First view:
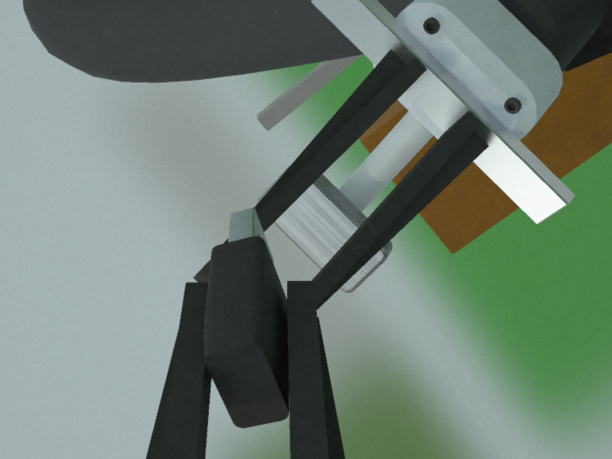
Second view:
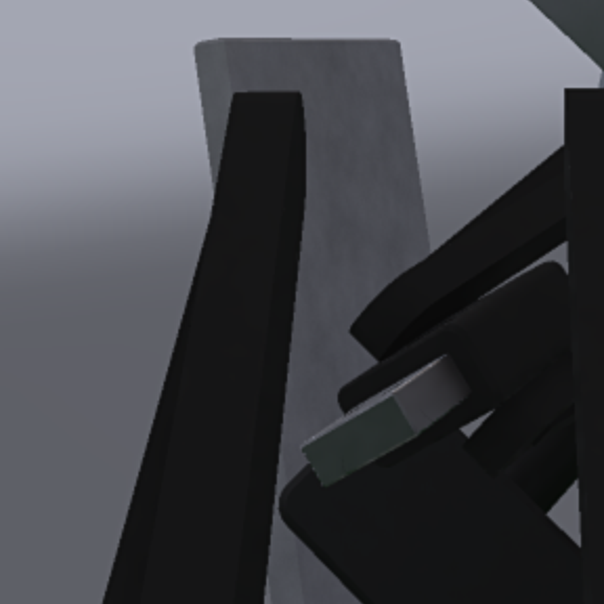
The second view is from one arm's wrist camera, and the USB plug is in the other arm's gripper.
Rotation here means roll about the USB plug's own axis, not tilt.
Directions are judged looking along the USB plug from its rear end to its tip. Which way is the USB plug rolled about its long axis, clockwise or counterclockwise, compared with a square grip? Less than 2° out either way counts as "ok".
counterclockwise
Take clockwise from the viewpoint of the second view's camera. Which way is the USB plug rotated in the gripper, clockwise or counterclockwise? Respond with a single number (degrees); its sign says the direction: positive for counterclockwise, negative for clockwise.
-16
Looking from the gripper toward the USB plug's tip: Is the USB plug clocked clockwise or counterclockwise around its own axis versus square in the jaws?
counterclockwise
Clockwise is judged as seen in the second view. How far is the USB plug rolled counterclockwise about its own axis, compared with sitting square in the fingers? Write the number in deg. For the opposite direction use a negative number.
-16
